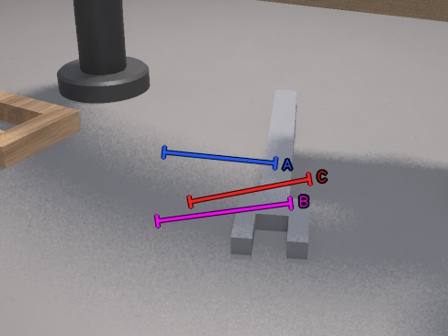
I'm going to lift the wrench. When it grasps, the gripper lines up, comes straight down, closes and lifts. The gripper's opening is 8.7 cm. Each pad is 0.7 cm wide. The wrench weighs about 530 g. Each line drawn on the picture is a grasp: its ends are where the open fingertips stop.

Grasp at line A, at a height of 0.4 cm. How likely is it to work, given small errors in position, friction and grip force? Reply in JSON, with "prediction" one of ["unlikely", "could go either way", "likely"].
{"prediction": "unlikely"}
